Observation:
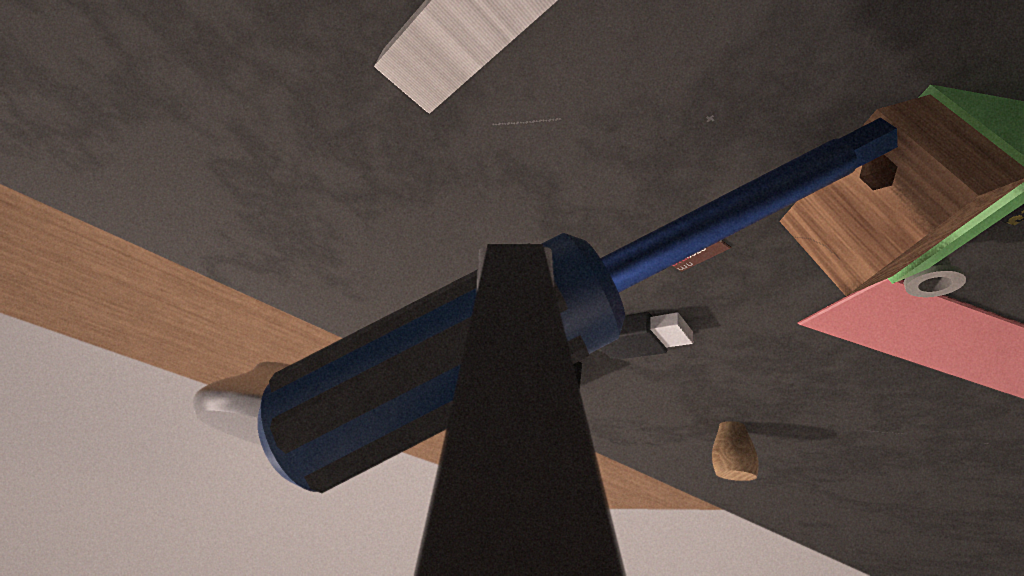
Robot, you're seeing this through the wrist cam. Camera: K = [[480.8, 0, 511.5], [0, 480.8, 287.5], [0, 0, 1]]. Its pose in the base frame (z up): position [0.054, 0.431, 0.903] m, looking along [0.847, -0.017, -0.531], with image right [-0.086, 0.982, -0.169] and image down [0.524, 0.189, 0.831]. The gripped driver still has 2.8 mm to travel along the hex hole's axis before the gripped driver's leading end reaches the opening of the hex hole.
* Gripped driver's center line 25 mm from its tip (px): (775, 190)
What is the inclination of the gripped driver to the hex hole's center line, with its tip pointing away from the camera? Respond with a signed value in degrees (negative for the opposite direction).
-15
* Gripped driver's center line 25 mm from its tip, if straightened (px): (791, 162)
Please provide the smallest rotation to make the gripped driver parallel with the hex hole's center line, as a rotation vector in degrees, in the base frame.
[1, -10, -15]
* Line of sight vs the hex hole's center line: 35°
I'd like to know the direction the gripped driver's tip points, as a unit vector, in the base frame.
[-0.30, 0.79, -0.54]
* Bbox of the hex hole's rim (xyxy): [859, 154, 896, 189]
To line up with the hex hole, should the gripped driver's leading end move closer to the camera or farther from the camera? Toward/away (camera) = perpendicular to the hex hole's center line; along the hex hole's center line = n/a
Farther
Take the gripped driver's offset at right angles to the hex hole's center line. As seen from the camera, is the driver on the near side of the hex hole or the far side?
near
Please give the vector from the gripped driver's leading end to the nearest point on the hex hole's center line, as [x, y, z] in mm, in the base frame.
[8.0, 2.0, 3.0]
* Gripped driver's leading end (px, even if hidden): (883, 134)
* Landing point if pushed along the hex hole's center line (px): (893, 131)
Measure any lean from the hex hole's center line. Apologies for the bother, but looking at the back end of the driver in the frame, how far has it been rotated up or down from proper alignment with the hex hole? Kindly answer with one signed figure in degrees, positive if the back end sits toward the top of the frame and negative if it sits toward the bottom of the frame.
-9°
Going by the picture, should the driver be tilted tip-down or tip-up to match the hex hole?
tip-down
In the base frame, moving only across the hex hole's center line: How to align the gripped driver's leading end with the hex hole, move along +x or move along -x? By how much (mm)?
8.0 mm +x
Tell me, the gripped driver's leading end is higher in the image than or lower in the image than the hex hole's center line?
Higher
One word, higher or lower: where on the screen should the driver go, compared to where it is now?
lower
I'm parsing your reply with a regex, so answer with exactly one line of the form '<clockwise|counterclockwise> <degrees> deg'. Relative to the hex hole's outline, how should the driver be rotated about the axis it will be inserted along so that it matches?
clockwise 7 deg
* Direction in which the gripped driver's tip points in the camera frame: [0.89, -0.46, 0.01]
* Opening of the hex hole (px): (877, 172)
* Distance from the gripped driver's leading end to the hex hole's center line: 8.8 mm
